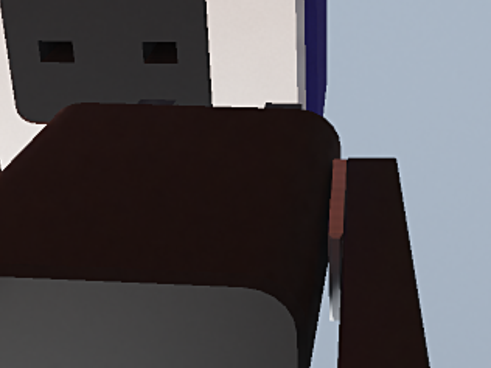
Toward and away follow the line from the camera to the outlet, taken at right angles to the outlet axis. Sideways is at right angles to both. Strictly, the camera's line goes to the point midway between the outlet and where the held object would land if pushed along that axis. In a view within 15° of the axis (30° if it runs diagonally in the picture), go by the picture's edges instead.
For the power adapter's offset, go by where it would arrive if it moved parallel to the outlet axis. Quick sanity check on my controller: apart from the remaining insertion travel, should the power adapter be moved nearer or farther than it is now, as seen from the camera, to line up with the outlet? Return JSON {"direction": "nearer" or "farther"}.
{"direction": "farther"}
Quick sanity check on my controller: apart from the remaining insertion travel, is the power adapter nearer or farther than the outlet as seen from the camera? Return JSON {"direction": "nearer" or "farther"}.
{"direction": "nearer"}
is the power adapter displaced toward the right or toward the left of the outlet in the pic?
toward the right
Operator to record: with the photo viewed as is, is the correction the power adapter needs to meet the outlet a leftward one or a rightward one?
Leftward
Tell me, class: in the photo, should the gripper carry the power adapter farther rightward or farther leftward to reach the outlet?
It should carry it farther leftward.
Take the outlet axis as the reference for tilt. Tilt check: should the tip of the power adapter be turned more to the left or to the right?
left
